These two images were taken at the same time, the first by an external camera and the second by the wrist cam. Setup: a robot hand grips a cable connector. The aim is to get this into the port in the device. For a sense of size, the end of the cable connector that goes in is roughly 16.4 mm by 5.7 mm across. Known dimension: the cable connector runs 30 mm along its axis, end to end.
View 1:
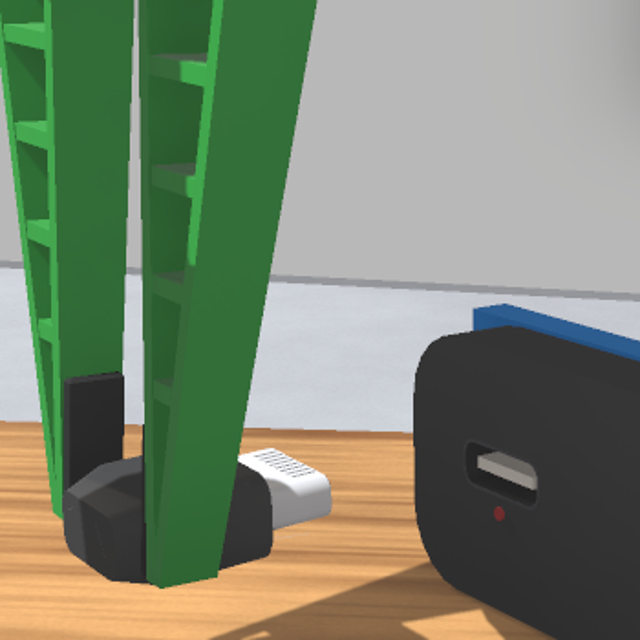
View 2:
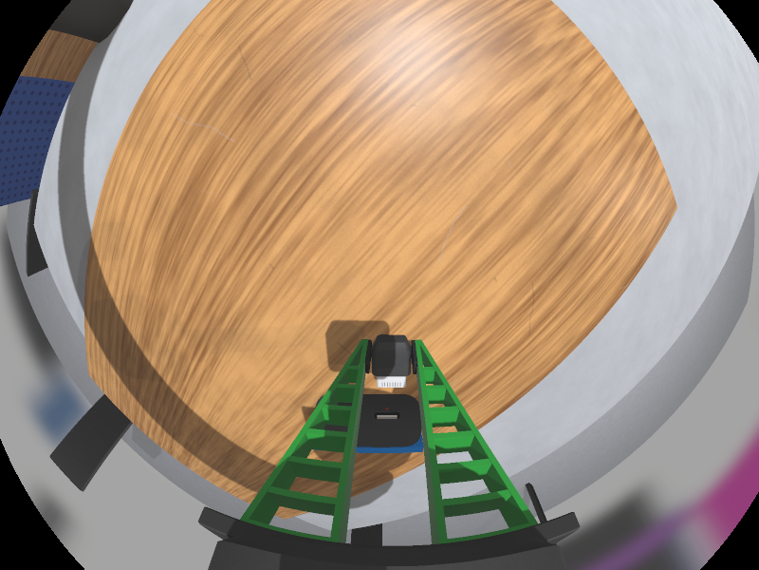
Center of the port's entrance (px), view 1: x=500, y=473
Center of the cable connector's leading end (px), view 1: x=299, y=480
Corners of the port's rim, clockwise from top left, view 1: x=465, y=439, x=537, y=466, x=536, y=509, x=465, y=480
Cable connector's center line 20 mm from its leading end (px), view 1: x=164, y=515
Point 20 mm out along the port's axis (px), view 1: x=383, y=499
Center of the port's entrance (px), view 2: x=387, y=415
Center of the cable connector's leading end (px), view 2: x=391, y=384
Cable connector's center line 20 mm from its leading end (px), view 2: x=391, y=355
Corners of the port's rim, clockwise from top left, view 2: x=374, y=412, x=399, y=411, x=400, y=418, x=373, y=419
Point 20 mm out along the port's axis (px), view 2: x=386, y=394
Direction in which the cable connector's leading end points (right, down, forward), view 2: [0.00, 0.96, 0.28]
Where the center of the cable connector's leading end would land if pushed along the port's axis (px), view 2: x=390, y=420
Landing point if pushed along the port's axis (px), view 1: x=490, y=441
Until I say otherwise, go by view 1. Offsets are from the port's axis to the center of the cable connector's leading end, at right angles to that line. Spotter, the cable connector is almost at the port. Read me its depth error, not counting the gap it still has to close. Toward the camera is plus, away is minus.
-1 mm
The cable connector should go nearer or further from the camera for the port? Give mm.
Nearer, 1 mm.
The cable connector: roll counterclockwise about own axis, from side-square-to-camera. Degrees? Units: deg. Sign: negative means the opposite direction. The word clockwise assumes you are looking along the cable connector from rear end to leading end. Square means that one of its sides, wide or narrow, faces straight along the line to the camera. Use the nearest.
-23
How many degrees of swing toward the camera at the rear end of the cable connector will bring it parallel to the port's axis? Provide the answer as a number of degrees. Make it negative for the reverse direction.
1
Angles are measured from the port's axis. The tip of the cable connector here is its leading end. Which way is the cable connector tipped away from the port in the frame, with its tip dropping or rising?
rising
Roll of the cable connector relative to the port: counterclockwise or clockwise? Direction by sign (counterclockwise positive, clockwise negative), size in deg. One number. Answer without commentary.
-2
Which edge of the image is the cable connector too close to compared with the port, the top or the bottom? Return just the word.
top
